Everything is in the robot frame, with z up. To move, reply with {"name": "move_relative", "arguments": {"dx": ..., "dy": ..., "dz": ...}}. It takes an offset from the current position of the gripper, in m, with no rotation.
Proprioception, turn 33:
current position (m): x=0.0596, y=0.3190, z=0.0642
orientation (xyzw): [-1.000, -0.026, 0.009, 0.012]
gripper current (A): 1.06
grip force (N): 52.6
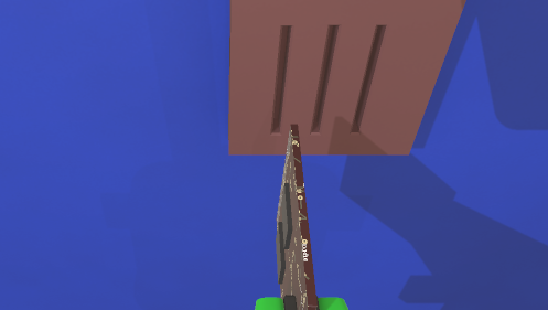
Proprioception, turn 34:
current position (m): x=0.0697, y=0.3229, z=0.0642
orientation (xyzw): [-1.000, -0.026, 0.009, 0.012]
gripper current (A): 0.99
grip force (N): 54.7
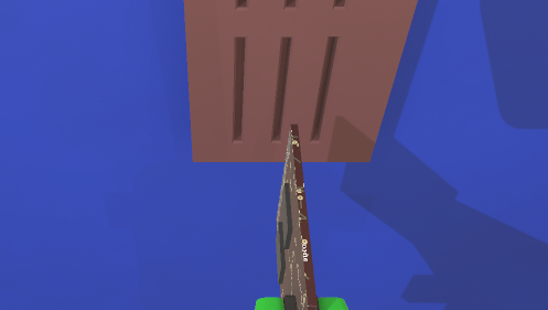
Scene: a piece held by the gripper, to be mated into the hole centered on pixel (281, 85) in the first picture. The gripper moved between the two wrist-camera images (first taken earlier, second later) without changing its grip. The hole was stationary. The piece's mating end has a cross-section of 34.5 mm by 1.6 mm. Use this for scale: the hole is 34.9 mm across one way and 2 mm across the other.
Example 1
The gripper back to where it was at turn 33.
{"name": "move_relative", "arguments": {"dx": -0.0101, "dy": -0.0039, "dz": 0.0000}}
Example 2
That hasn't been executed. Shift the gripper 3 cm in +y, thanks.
{"name": "move_relative", "arguments": {"dx": 0.0000, "dy": 0.0300, "dz": 0.0000}}
